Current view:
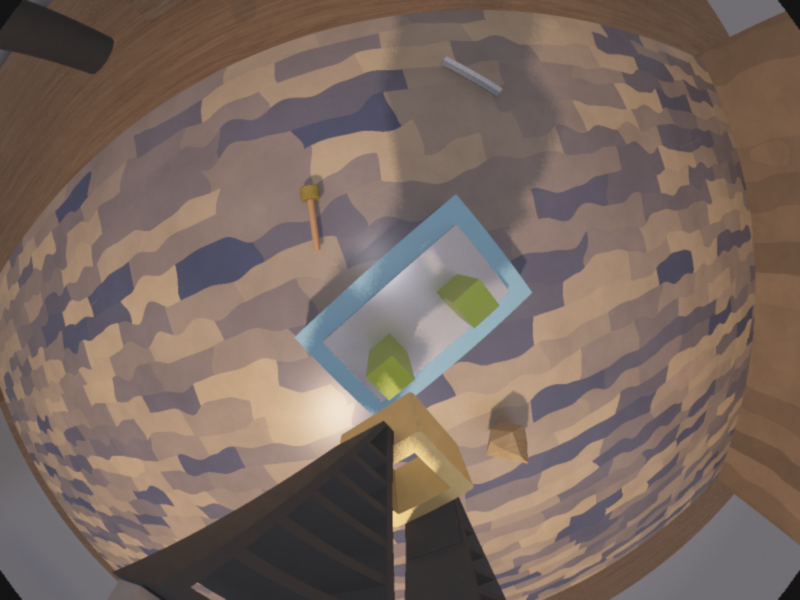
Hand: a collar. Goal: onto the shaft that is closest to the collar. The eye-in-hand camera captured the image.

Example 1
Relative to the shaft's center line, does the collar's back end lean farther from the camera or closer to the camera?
Farther
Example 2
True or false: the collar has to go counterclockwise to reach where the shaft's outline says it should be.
True.
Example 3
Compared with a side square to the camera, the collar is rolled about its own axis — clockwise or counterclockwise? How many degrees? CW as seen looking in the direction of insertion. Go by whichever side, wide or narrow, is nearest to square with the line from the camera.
31° counterclockwise
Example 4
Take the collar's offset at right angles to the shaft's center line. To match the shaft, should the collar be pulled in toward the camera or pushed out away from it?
Pulled in
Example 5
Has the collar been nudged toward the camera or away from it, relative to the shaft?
Away from it
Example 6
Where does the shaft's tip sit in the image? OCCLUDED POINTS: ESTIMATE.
(390, 378)
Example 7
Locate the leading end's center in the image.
(400, 442)
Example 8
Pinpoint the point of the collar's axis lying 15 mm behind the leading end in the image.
(404, 472)
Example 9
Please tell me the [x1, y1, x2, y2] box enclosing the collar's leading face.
[339, 390, 458, 483]
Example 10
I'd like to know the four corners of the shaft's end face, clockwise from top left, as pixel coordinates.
(365, 377), (392, 355), (415, 379), (389, 400)
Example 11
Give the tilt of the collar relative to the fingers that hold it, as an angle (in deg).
5
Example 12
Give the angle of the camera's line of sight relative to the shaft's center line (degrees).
23
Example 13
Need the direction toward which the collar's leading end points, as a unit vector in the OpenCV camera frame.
[-0.07, -0.18, 0.98]
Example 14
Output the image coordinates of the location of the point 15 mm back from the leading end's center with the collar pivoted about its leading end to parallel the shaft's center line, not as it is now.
(403, 470)
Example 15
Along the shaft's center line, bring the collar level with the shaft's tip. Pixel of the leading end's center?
(395, 400)
